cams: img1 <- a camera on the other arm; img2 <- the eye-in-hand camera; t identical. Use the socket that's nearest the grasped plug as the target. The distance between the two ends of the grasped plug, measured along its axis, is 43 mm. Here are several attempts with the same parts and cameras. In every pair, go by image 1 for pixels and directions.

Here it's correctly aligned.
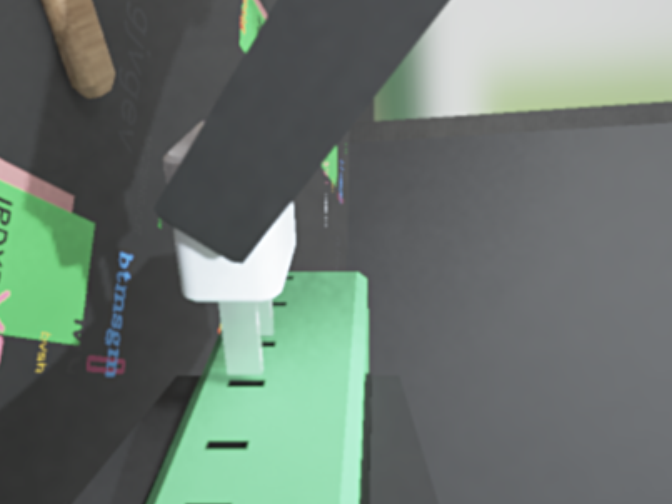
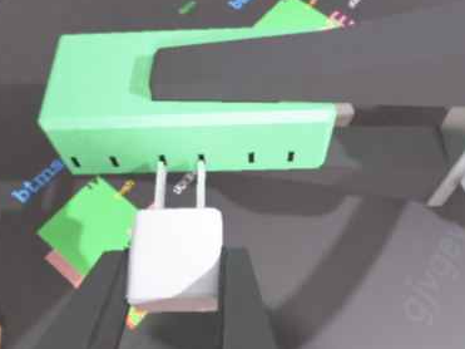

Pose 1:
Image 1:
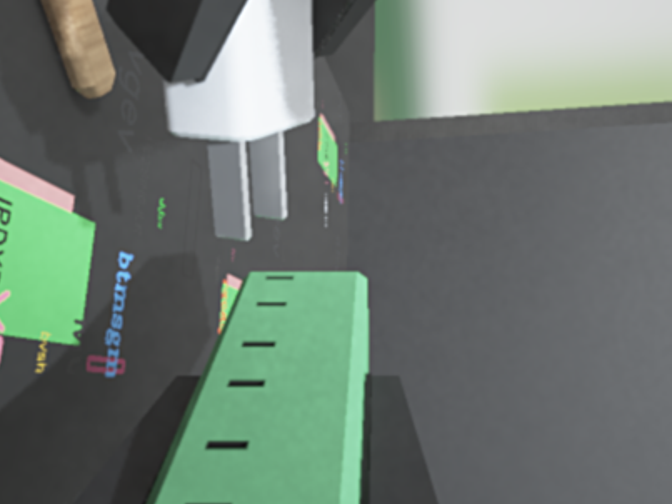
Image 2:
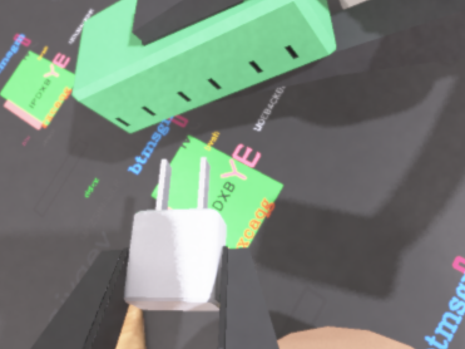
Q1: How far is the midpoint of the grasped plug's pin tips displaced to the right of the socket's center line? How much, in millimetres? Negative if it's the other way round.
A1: 2.3
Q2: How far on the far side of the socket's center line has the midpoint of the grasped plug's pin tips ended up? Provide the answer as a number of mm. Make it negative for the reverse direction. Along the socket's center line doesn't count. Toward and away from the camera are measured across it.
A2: 3.7
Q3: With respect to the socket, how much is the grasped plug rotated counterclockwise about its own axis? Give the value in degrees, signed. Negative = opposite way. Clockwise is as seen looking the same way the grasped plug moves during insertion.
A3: -21
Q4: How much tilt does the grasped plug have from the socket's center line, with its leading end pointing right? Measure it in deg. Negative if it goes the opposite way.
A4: -1
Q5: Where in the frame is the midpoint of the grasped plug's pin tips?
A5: [252, 227]
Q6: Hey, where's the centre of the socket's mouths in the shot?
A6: [253, 362]
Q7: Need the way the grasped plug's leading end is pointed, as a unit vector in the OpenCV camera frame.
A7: [0.00, 0.95, 0.32]

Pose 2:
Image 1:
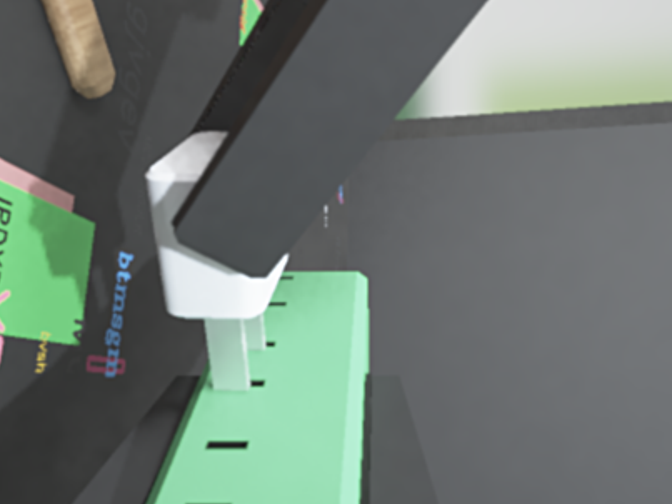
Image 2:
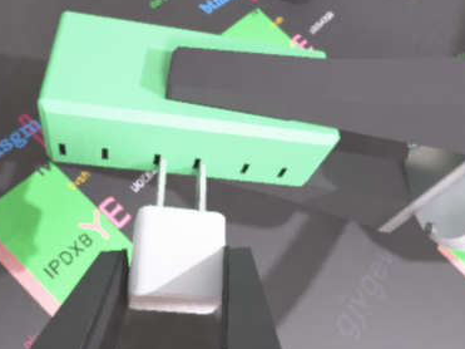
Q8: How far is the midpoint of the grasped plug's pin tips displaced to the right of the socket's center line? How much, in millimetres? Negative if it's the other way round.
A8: -2.3
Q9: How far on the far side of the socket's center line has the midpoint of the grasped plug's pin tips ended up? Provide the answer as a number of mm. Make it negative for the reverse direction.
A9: -1.4
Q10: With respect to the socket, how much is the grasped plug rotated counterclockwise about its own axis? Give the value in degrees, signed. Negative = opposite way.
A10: -3
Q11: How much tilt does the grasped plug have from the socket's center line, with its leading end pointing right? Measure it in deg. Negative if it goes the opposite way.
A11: 0
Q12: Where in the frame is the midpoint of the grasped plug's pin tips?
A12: [241, 368]
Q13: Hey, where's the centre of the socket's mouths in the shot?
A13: [253, 362]
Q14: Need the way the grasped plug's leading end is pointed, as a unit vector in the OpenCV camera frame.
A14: [0.00, 0.92, 0.40]
